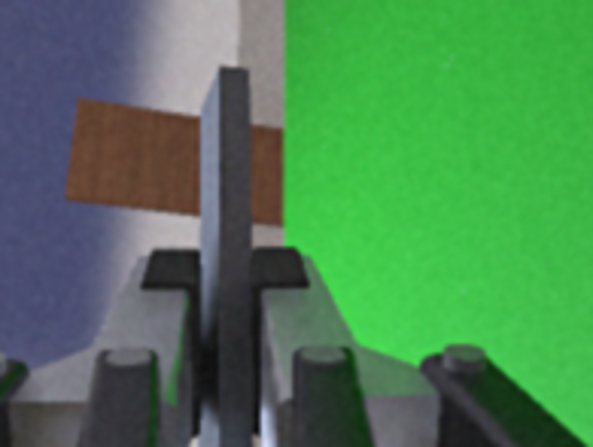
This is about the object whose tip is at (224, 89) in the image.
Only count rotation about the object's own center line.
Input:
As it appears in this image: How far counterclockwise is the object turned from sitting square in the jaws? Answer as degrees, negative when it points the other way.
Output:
-12
